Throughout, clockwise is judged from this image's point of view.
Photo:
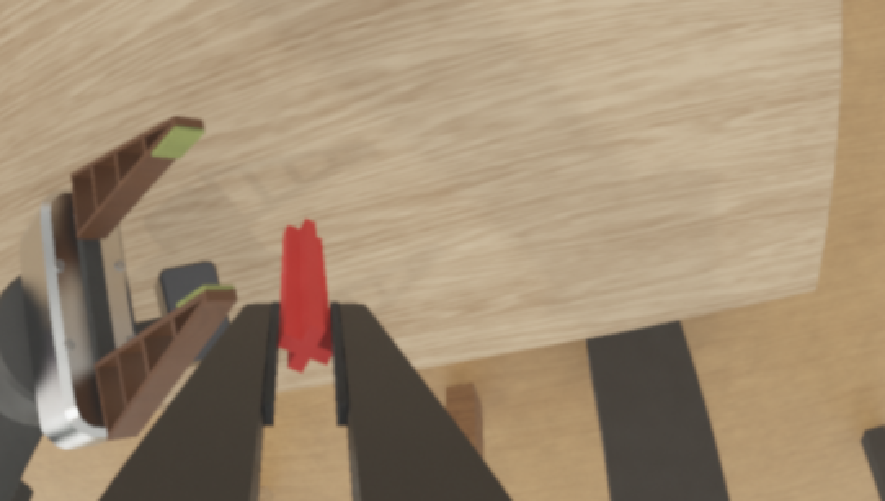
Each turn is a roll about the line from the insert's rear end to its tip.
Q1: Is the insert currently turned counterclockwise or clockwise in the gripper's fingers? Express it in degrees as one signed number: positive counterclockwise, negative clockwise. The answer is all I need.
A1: -24

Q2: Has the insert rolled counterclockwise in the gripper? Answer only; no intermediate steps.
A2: No
